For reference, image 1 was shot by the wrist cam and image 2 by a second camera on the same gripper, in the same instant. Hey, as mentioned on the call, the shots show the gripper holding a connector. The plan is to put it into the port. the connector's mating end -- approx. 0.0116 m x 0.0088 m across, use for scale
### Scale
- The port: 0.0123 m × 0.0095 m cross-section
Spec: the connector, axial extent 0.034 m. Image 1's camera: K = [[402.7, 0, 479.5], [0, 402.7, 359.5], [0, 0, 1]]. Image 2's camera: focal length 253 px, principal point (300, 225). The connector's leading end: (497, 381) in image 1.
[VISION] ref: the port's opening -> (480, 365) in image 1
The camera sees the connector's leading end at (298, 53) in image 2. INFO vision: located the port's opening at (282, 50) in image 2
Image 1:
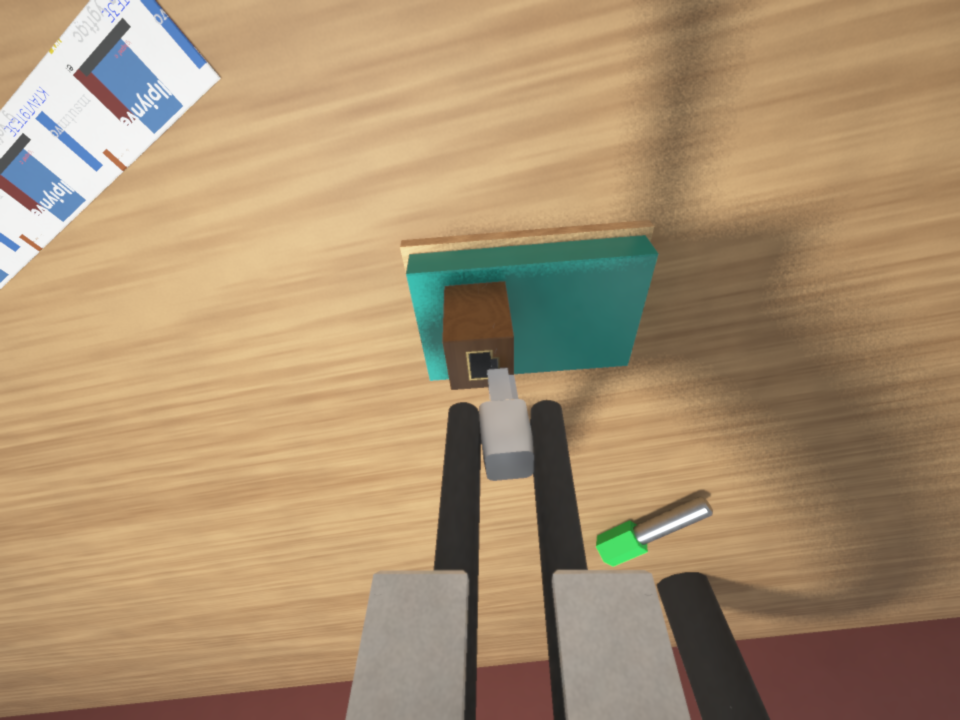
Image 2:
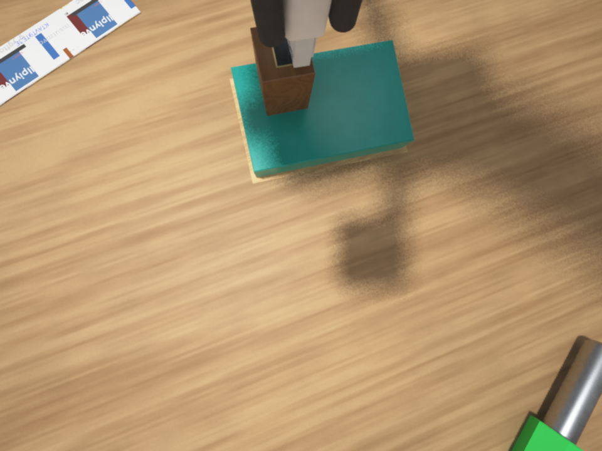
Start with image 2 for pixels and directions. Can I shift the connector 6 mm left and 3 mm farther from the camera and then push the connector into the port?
No. Swing the connector's back end 4 deg closer to the camera, pivoting on its leading end. Then make that move, and slide it straight in.
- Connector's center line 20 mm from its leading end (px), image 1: (504, 426)
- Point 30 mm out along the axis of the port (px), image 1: (485, 440)
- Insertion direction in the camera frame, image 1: [-0.04, -0.70, 0.71]
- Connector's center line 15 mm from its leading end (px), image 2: (301, 21)
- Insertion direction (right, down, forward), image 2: [-0.07, 0.01, 1.00]
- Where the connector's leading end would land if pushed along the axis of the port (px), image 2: (298, 59)
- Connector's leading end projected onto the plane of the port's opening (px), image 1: (497, 373)
